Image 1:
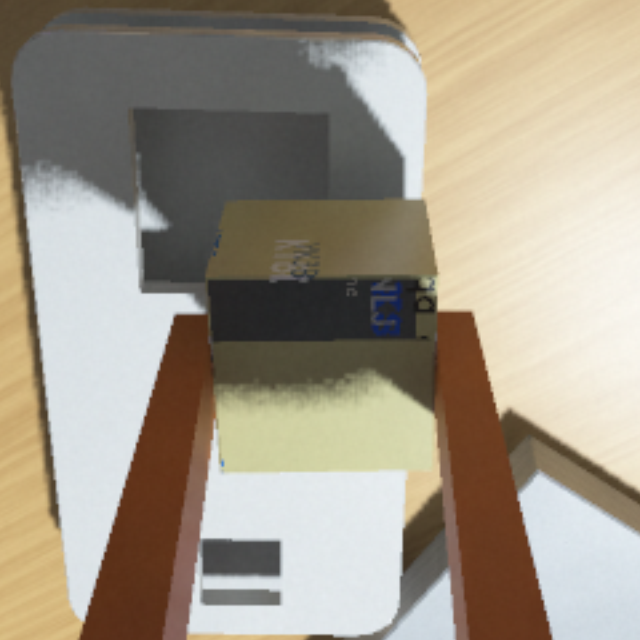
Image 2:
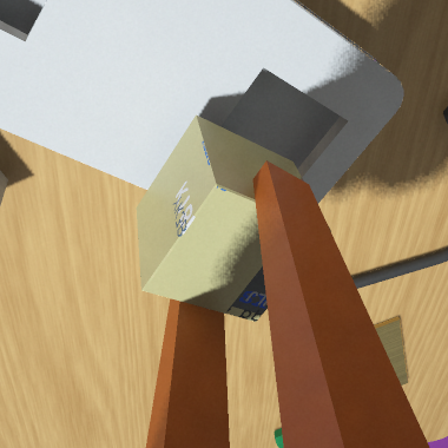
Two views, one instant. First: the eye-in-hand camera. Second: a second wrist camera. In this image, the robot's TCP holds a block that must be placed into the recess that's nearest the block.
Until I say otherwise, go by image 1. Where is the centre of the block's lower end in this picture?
(328, 289)

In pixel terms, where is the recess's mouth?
(231, 206)

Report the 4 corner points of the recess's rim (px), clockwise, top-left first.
(127, 107), (329, 113), (326, 296), (139, 292)

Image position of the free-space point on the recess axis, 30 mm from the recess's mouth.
(213, 272)

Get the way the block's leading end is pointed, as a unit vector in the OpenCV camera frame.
[-0.02, -0.46, 0.89]

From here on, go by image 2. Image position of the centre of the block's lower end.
(215, 183)

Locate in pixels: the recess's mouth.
(274, 139)

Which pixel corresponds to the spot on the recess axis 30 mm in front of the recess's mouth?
(304, 197)

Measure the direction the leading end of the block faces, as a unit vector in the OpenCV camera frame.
[-0.24, -0.52, 0.82]

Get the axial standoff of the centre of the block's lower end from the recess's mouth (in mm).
9

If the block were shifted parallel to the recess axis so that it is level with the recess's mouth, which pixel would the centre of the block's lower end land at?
(211, 167)

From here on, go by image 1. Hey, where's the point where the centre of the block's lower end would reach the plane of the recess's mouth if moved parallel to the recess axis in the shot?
(328, 270)

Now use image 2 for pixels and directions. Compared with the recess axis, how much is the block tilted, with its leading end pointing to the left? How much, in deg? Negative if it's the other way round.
0

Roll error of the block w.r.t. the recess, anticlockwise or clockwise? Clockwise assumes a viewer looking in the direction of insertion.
anticlockwise

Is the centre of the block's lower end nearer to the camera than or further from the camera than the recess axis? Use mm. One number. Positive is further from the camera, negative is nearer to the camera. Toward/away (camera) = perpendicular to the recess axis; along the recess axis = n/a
1
